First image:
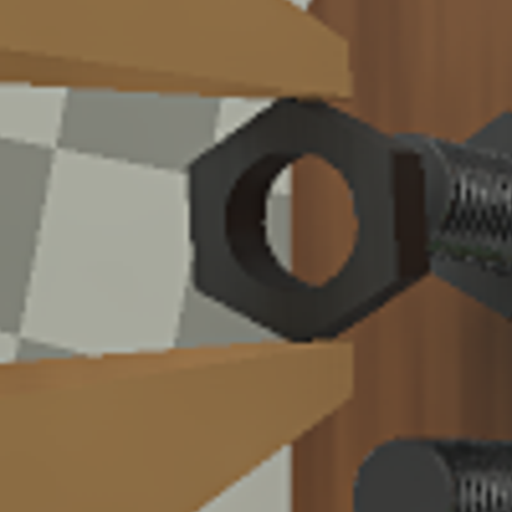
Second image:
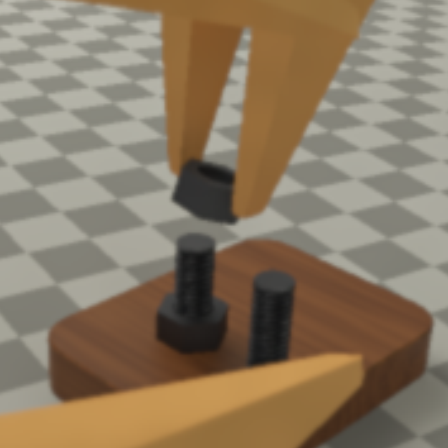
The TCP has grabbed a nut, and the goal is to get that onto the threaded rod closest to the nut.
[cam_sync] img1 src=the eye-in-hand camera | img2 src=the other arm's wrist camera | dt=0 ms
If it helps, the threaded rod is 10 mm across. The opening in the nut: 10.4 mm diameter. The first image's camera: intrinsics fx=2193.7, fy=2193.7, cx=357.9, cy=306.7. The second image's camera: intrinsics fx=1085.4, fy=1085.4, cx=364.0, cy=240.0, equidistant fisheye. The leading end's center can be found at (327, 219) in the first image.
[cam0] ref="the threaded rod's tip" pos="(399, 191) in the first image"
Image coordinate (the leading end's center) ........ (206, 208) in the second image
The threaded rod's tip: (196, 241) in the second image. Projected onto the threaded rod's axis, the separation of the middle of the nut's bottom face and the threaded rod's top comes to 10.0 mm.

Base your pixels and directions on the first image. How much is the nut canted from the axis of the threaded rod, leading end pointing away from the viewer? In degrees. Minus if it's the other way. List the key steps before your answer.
If it were straight, the nut would be seen about 34° from end-on
It's seen about 19° from end-on
Its rear end leans 34 - 19 = 15° toward the viewer, so its leading end points away from the viewer
Answer: 15
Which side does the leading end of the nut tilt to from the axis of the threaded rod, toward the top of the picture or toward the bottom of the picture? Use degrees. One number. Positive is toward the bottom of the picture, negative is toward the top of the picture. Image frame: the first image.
-4
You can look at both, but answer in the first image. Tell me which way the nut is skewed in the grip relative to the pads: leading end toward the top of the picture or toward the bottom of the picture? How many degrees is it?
Up, 1 deg
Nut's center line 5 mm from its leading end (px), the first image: (306, 220)
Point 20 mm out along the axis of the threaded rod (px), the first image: (258, 160)
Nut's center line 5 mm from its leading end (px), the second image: (213, 188)
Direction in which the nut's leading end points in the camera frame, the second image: [-0.36, 0.88, 0.31]
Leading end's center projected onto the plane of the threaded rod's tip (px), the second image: (204, 246)
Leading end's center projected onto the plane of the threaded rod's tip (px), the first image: (395, 231)
